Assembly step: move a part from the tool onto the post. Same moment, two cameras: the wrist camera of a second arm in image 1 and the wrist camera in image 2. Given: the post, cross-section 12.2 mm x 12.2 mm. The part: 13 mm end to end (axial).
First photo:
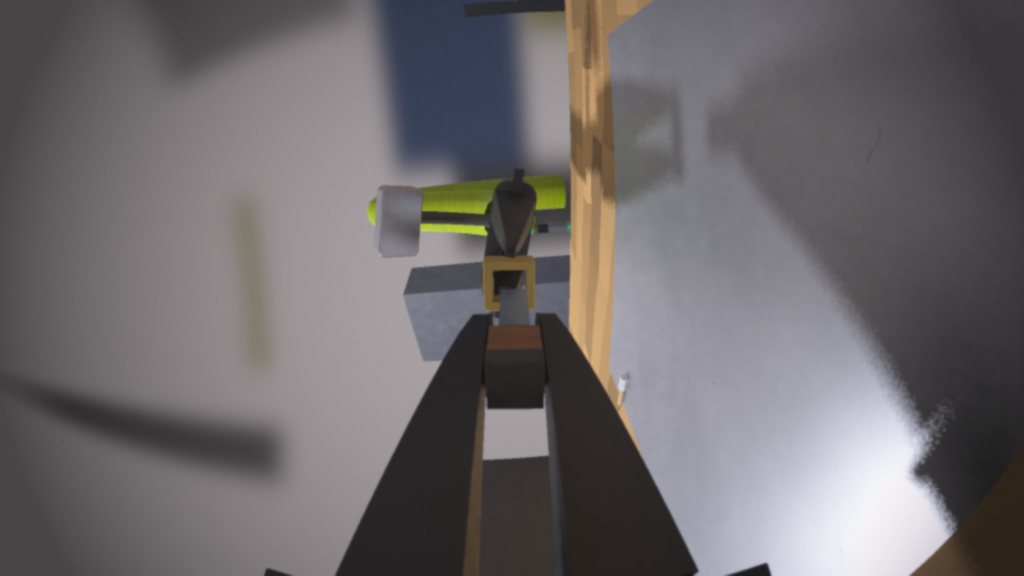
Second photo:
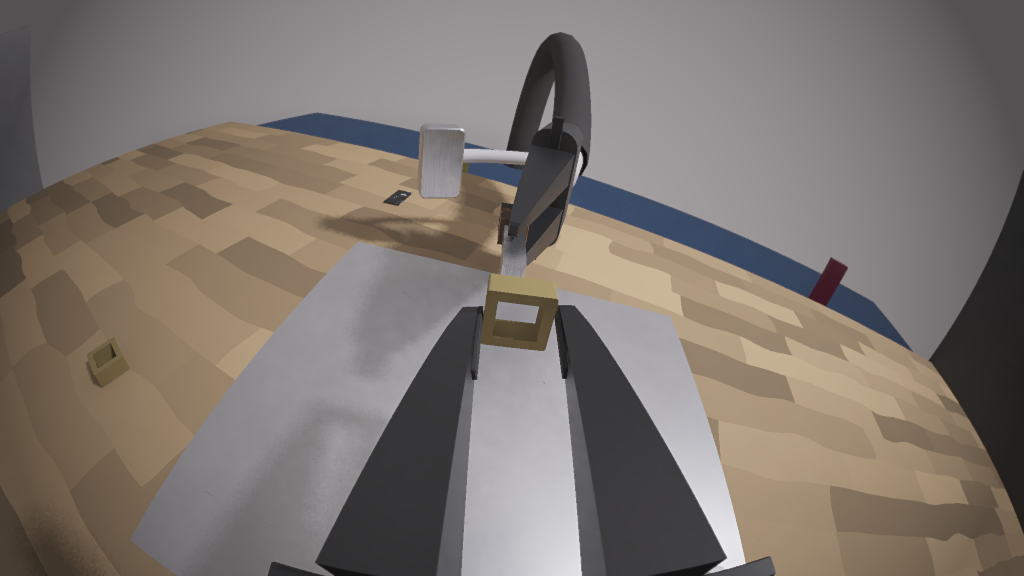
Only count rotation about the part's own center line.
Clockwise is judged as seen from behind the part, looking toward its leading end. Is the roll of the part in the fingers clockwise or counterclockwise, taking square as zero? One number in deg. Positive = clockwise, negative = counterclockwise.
10
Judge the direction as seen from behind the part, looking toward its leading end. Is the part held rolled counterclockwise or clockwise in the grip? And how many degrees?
Clockwise, 10 degrees
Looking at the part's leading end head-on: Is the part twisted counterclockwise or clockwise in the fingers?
Counterclockwise
